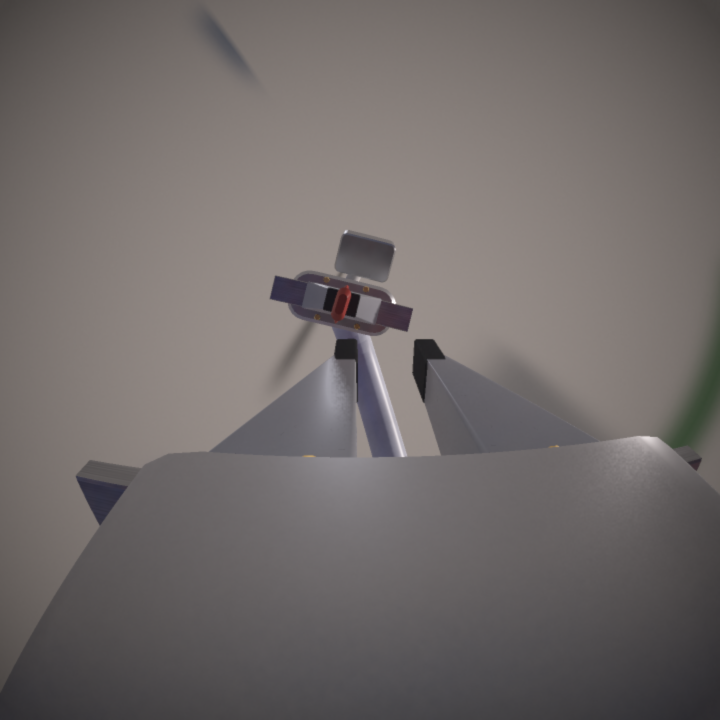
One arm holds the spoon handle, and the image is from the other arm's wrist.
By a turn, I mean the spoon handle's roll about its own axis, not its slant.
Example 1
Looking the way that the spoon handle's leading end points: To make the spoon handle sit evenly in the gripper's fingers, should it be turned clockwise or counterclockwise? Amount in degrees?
clockwise, 4°

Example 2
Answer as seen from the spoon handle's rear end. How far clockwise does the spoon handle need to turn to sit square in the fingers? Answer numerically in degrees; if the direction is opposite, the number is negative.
4
